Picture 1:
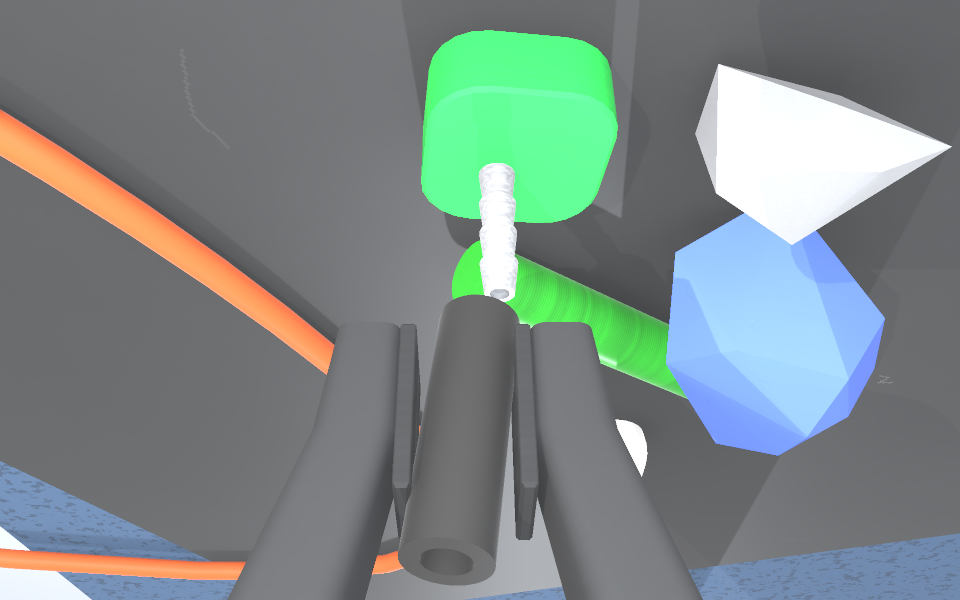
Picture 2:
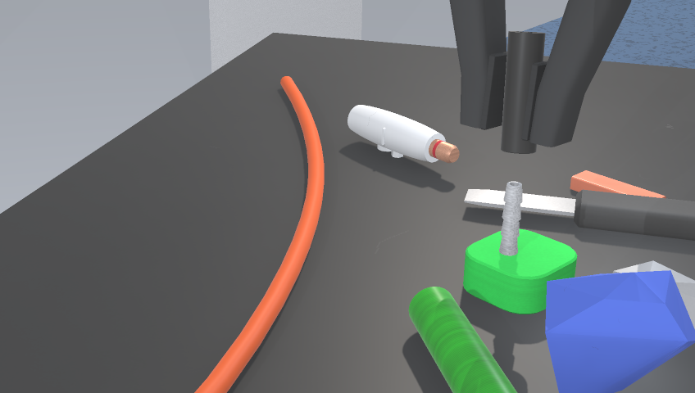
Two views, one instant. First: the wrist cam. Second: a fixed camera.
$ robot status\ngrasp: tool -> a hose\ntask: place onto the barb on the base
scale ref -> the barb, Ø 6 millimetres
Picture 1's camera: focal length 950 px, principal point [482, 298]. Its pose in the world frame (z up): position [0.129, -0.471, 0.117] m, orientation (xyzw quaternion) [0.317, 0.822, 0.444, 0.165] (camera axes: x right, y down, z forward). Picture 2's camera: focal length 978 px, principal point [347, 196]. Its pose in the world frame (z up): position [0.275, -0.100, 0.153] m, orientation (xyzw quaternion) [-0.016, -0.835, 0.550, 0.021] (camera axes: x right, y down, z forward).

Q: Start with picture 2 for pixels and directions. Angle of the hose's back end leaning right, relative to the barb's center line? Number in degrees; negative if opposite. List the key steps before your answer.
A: Leading end at [518, 151]
30 mm back along its center line: [525, 55]
If it were straight, that would be at [526, 58]
The difference has a component of 1.9 px left
At about 3.31 px/mm, that's 1.9 / 3.31 = 0.6 mm
Its back end leans asin(0.6 / 30) = 1° that way, so its leading end points right
=> -1
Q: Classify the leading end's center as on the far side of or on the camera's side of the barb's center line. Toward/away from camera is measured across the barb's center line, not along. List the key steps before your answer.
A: Picture 2: leading end at [518, 151], barb at [514, 184]
Picture 1: leading end at [480, 320], barb at [499, 293]
Let g be the gap along the axis, d the offset away from picture 2's camera, and s the offset to the right in picture 2
s ≈ 0.2 mm
In picture 2 it looks 10.5 mm out along the axis: 0.93 g + 0.37 d = 10.5
In picture 1 it looks 3.7 mm out along the axis: 0.83 g - 0.5 d - 0.25 s = 3.7
Solving: g = 8.6 mm, d = 6.8 mm
=> Far side
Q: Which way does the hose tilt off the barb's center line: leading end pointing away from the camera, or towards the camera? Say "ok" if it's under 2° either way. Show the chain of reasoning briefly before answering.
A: If it were straight, the hose would be seen about 70° from end-on
It's seen about 81° from end-on
Its back end leans 81 - 70 = 11° away from the camera, so its leading end points towards the camera
=> Towards
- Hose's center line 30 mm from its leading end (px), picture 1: [454, 507]
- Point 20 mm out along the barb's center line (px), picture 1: [502, 413]
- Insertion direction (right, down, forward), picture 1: [-0.01, -0.83, 0.55]
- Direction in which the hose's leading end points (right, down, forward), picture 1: [0.10, -0.73, 0.68]
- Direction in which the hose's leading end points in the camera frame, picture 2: [-0.04, 0.98, 0.20]
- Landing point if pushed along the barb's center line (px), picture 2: [516, 176]
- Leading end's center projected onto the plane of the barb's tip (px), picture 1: [479, 270]
